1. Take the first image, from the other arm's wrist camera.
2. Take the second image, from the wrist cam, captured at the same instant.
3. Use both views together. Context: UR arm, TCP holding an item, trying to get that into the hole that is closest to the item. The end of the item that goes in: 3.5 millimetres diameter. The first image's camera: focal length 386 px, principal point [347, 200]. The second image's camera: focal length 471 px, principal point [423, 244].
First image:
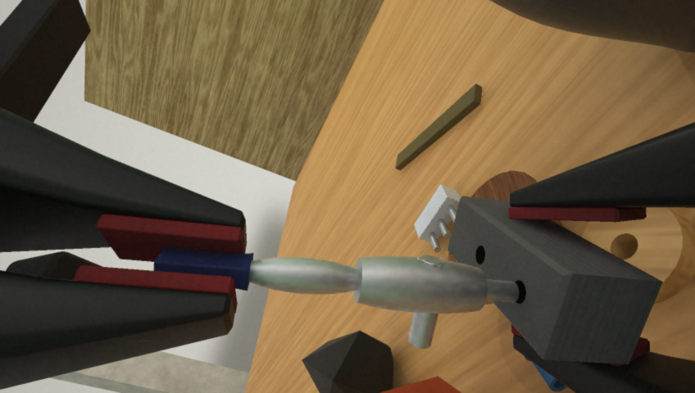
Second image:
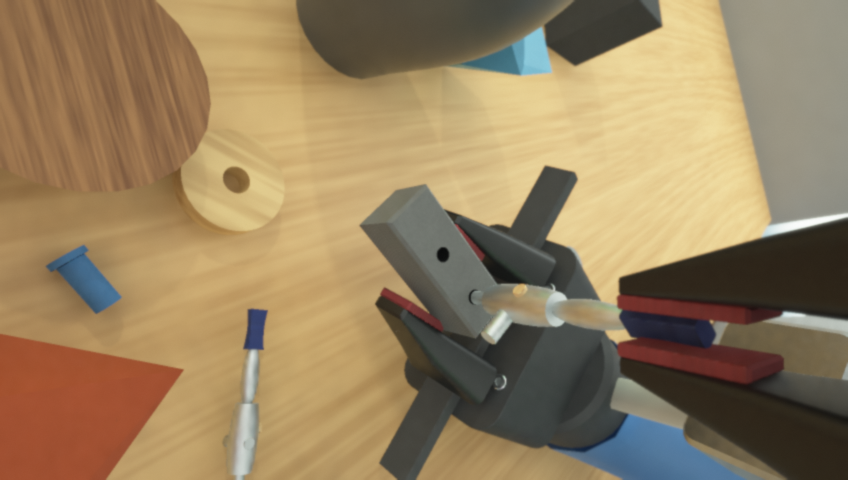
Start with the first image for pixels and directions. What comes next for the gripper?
It's lined up and straight, so guide it straight in.
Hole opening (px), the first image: [518, 291]
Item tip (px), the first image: [513, 291]
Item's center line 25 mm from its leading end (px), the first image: [371, 280]
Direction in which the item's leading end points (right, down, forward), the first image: [0.98, 0.11, 0.15]
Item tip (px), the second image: [475, 297]
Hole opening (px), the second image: [474, 297]
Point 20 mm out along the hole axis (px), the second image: [530, 305]
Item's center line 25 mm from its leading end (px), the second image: [548, 308]
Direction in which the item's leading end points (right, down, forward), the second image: [-0.53, 0.00, 0.85]
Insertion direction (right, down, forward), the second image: [-0.54, 0.00, 0.84]
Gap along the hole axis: 1 mm
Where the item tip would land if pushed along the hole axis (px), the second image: [473, 297]
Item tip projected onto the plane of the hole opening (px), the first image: [518, 292]

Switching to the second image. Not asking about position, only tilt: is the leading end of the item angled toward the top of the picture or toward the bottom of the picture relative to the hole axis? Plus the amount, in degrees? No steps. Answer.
0°
